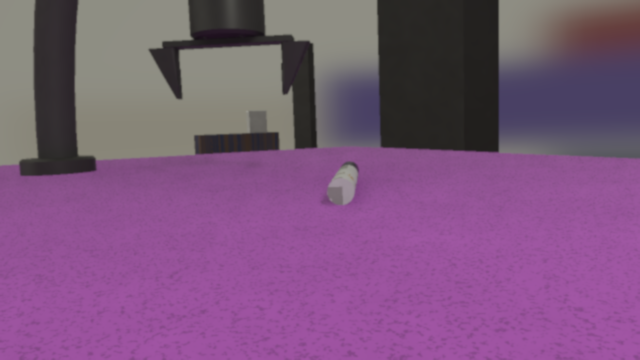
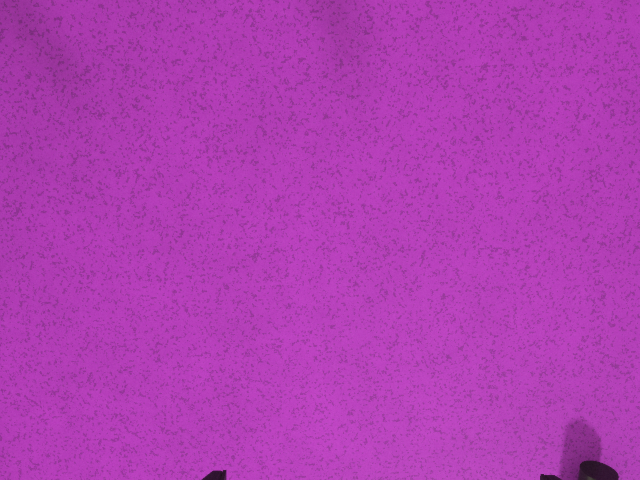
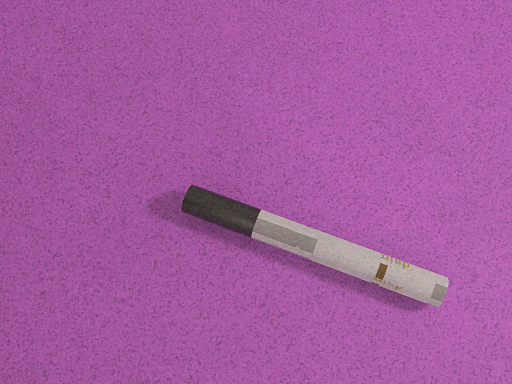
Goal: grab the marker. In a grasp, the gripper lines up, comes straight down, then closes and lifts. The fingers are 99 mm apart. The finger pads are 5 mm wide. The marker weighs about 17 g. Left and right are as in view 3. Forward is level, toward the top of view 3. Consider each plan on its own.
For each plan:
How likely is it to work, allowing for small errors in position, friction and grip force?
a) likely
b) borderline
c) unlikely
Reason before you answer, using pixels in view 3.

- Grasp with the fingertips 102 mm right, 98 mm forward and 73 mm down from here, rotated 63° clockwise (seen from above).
Open fingertips: (135, 195) and (313, 175)
Their height above the table: 6 mm
Way in: clear.
The fingers overlap it by 9 mm from their tips.
They only catch its edge, so the first finger pushes it aside.
Answer: c

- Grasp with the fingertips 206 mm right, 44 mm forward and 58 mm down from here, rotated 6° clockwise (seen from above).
Open fingertips: (401, 376) and (466, 191)
Their height above the table: 20 mm
Way in: clear.
Between the pads: nothing. They close 4 mm short of it.
Answer: c

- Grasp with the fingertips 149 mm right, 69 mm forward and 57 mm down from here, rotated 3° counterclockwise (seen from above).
Open fingertips: (288, 324) and (340, 142)
Their height above the table: 22 mm
Way in: clear.
Between the pads: nothing. They close 6 mm short of it.
Answer: c
